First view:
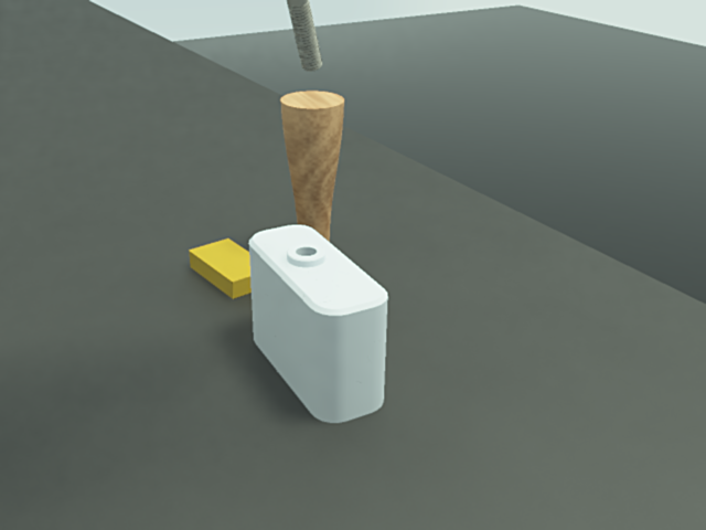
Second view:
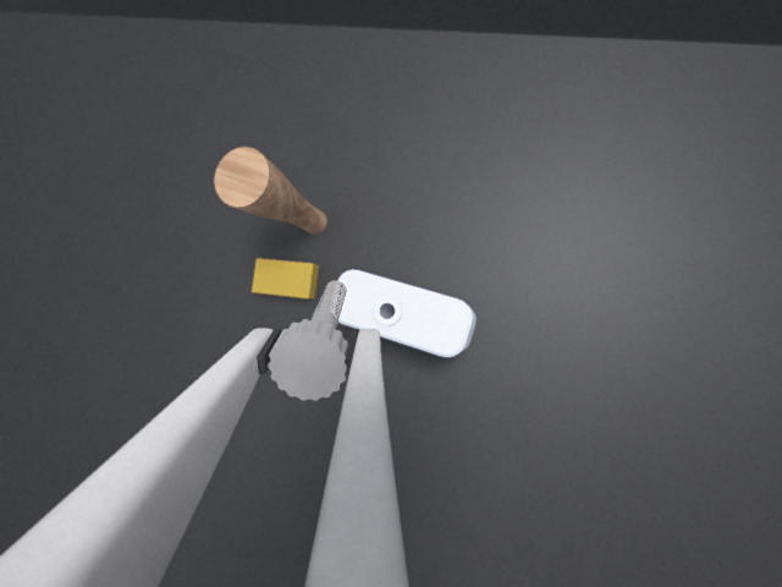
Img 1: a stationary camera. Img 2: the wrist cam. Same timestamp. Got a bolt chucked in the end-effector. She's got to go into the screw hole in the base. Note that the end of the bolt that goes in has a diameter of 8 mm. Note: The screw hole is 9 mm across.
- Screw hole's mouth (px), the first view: (306, 251)
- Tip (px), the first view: (311, 64)
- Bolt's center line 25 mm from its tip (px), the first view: (299, 8)
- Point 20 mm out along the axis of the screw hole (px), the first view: (305, 206)
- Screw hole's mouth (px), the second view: (387, 310)
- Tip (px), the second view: (336, 290)
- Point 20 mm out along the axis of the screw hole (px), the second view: (377, 309)
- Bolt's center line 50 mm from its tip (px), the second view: (311, 356)
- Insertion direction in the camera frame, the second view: [0.24, 0.09, 0.97]
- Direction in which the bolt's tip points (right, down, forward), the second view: [0.00, -0.34, 0.94]
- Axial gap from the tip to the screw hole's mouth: 75 mm
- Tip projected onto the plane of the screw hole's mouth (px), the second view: (387, 303)
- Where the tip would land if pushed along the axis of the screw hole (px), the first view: (313, 248)

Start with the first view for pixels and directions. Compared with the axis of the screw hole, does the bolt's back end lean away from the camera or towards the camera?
Towards

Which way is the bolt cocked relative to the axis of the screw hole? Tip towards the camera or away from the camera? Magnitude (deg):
Away, 27°

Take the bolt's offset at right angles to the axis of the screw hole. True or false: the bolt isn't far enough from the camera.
False
